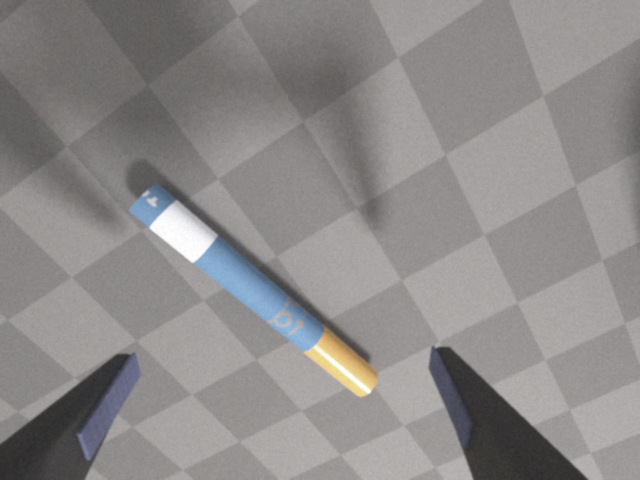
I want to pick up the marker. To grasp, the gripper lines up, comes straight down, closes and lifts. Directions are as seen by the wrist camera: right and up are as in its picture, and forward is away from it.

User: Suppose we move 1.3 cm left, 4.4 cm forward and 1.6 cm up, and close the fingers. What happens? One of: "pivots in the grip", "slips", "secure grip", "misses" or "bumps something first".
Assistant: secure grip

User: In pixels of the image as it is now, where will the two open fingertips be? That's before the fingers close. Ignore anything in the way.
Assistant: (158, 299) and (375, 295)

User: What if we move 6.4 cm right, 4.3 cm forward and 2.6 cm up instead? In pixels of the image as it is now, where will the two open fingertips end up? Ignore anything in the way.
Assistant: (318, 278) and (533, 274)
